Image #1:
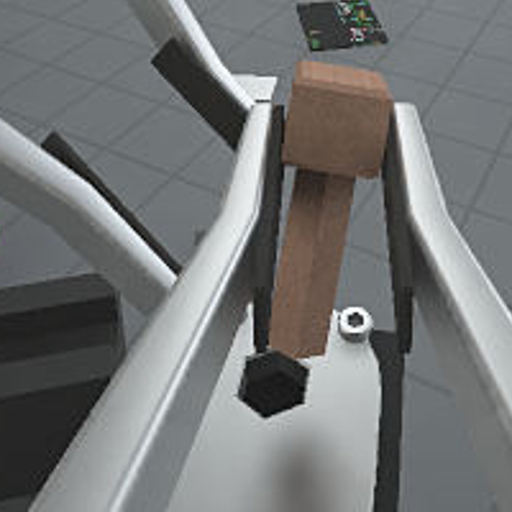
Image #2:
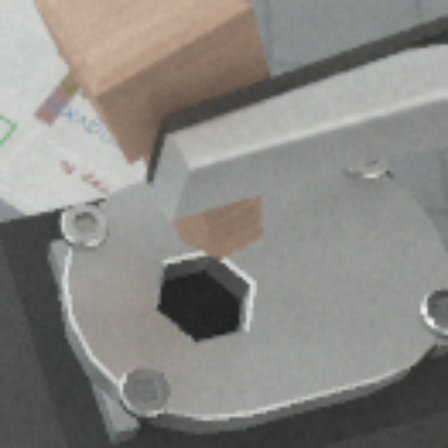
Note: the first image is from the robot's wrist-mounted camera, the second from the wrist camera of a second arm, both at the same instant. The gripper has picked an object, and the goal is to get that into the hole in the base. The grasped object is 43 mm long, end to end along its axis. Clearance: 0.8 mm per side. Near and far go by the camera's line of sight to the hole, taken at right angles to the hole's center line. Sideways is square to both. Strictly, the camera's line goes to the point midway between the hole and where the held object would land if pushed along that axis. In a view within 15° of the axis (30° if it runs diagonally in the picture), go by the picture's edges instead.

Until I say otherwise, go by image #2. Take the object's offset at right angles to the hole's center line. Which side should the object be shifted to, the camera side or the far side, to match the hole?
The camera side, 4.3 mm.
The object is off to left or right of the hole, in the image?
Left
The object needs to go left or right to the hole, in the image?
Right
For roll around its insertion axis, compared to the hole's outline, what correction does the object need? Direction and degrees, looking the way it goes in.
Clockwise 7.4°
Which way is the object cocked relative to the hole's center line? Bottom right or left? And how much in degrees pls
Right, 20.4 deg
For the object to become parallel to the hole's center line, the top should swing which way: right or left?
Right
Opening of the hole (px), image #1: (272, 379)
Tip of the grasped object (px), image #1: (296, 340)
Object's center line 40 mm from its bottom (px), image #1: (339, 92)
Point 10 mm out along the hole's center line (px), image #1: (271, 334)
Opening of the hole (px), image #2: (205, 295)
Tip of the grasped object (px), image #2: (221, 219)
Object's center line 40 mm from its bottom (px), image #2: (138, 11)
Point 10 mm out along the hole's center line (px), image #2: (221, 259)
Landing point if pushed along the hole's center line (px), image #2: (203, 261)
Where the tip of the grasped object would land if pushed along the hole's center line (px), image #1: (297, 392)
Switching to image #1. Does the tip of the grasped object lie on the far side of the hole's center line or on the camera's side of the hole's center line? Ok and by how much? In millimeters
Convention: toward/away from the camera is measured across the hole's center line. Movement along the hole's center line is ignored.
Camera's side, 2.5 mm
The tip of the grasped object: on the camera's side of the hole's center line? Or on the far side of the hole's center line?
Camera's side
